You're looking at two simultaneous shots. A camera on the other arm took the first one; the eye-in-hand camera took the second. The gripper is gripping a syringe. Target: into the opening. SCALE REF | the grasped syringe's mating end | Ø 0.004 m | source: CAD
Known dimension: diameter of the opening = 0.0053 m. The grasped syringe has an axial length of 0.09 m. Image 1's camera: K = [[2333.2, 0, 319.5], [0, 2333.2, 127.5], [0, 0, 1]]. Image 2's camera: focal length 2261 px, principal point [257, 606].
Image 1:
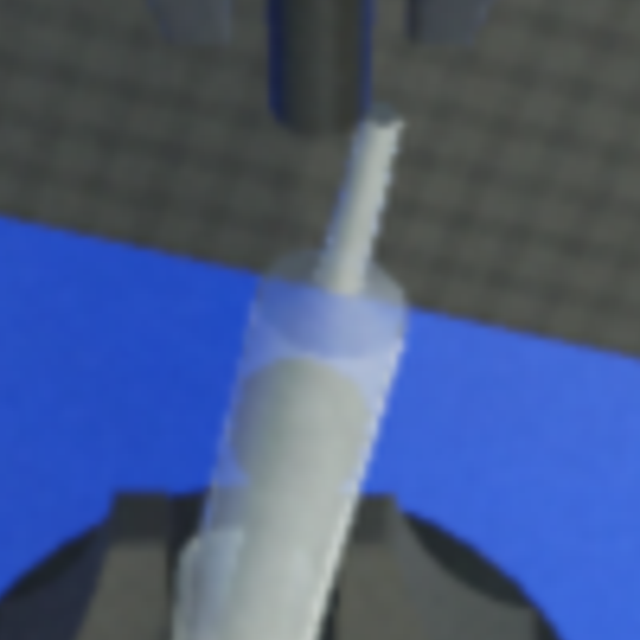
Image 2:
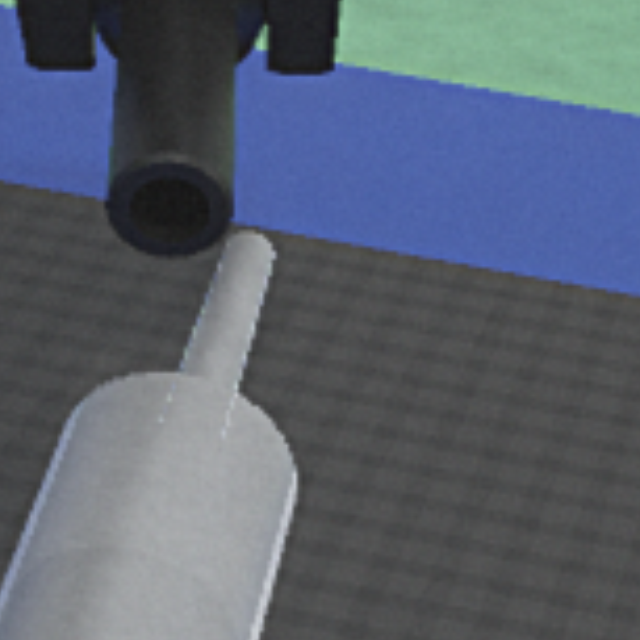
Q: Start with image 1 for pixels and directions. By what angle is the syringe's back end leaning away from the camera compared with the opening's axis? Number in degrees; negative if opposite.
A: -4
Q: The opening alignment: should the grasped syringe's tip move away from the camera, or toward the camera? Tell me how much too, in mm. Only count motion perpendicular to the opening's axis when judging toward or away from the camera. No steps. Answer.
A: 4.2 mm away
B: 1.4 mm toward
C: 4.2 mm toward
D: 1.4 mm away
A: B
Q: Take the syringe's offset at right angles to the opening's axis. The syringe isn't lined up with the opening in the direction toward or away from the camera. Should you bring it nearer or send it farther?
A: Nearer
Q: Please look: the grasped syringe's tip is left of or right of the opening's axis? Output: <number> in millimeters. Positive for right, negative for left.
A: +5.3
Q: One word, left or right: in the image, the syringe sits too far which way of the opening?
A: right
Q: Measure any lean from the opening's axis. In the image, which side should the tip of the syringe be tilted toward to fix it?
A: Left
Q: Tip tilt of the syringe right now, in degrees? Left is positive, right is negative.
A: -10°
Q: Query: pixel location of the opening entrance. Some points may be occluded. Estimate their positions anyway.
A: [319, 104]
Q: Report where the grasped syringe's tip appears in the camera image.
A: [382, 115]
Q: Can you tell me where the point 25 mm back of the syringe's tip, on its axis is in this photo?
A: [329, 317]
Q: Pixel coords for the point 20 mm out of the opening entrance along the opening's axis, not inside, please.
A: [319, 261]
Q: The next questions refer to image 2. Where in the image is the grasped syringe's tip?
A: [249, 252]
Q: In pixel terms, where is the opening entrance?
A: [169, 210]
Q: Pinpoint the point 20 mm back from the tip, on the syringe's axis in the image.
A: [189, 437]
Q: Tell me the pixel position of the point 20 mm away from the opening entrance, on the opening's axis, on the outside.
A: [161, 412]
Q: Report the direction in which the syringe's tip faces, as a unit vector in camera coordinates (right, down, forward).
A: [0.18, -0.66, 0.73]
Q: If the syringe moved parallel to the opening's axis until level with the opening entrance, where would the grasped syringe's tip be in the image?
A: [249, 227]
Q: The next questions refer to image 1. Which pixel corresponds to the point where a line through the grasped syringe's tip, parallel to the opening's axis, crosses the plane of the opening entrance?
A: [382, 93]
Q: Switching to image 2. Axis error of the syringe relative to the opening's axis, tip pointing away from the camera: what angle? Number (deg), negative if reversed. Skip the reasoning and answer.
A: +4
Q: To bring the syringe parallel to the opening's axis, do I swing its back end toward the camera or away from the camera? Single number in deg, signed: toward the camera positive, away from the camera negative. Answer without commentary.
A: -4
